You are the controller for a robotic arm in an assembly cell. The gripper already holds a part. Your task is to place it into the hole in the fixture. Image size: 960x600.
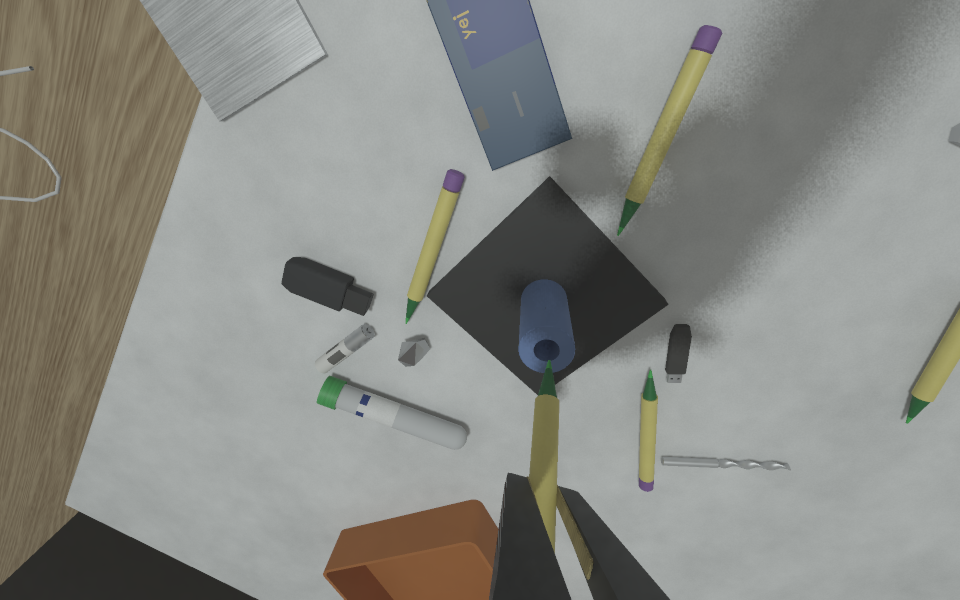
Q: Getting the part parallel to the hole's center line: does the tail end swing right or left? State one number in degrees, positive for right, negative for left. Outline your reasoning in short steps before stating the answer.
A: Leading end at [549, 360]
50 mm back along its center line: [542, 484]
If it were straight, that would be at [555, 453]
The difference has a component of 14.7 px left
At about 3.2 px/mm, that's 14.7 / 3.2 = 4.6 mm
Its tail end leans asin(4.6 / 50) = 5° that way, so its leading end points right
Answer: 5
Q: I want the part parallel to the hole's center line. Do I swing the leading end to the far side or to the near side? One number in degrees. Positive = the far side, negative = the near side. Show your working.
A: If it were straight, the part would be seen about 34° from end-on
It's seen about 54° from end-on
Its tail end leans 54 - 34 = 20° to the far side, so its leading end points to the near side
Answer: 20
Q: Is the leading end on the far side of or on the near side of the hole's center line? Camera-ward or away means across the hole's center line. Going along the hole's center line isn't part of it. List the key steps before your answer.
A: Leading end at [549, 360], hole at [546, 350]
Gap along the axis ≈ 12.8 mm
Pushed straight in, it lands at [548, 343]
Its miss has a component of 6.8 px to the near side
Scale that way ≈ 1.95 px/mm
Offset = 6.8 / 1.95 = 3.5 mm
Answer: near side
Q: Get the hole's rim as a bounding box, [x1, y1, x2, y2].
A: [533, 339, 559, 361]
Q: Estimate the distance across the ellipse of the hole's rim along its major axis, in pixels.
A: 26
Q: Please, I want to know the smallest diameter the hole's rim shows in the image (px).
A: 22
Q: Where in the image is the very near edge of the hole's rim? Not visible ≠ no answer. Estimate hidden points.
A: [546, 339]
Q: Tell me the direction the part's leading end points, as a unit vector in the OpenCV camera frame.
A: [0.16, -0.70, 0.70]
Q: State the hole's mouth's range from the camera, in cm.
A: 19.5 cm
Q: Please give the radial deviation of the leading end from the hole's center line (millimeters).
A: 3.6
